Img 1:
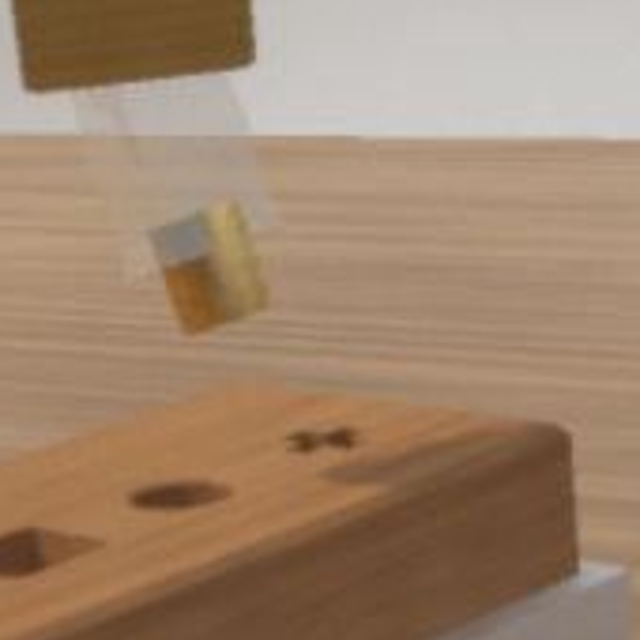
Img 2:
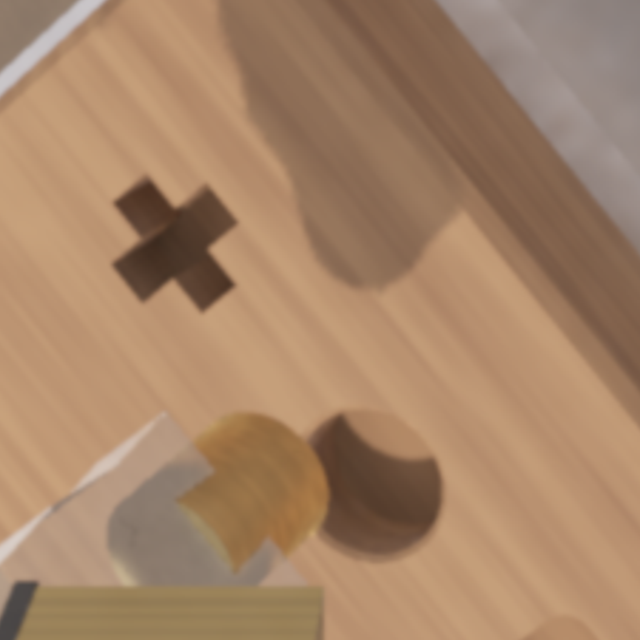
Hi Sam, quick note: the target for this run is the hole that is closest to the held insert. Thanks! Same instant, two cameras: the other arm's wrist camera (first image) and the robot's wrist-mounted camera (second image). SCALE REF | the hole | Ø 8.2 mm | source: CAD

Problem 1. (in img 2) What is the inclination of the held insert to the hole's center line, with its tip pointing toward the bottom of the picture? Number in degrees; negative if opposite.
-12
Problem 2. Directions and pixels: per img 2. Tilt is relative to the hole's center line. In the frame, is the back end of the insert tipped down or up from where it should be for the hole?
down
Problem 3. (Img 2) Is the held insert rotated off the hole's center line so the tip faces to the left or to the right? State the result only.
Right
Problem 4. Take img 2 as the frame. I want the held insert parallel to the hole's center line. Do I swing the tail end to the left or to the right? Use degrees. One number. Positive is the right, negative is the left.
+11
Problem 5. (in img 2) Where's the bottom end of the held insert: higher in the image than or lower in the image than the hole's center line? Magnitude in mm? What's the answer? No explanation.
4.9 mm higher
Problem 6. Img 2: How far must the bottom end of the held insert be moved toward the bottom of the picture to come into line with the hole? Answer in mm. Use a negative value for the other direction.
+4.9
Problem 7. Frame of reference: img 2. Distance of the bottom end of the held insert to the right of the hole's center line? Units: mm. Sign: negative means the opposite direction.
-0.2
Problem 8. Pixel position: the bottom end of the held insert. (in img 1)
(228, 321)
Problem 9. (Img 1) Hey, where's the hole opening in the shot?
(182, 493)
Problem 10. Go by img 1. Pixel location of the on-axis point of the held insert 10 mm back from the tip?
(185, 194)
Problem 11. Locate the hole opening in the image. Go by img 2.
(367, 484)
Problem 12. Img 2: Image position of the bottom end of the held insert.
(267, 474)
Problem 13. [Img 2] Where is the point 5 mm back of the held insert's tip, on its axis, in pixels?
(210, 525)
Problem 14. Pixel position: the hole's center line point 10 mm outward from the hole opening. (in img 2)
(295, 549)
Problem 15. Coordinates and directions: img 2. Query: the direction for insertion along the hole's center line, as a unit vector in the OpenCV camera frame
[0.31, -0.27, 0.91]
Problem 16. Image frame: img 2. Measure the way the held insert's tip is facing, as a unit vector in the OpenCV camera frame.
[0.48, -0.45, 0.76]
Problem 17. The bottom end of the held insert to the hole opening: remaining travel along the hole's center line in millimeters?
12.9 mm
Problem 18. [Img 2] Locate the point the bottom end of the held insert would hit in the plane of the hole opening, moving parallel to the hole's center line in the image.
(363, 395)
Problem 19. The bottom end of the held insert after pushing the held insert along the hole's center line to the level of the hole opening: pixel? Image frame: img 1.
(246, 485)
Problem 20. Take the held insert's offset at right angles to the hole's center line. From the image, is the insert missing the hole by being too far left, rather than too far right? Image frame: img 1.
No
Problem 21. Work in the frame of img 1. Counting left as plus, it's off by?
-4.9 mm
